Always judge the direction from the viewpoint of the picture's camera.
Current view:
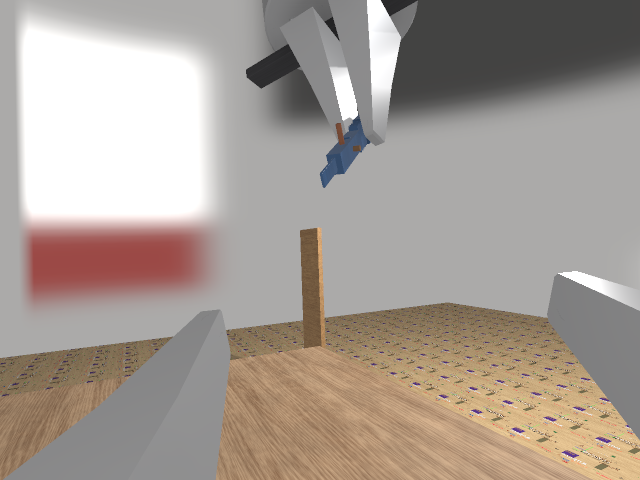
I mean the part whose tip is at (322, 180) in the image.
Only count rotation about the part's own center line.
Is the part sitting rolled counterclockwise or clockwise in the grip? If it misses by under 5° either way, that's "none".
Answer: Clockwise
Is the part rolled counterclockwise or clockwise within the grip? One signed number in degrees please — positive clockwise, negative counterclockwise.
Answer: +13.9
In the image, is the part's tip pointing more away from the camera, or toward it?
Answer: Toward
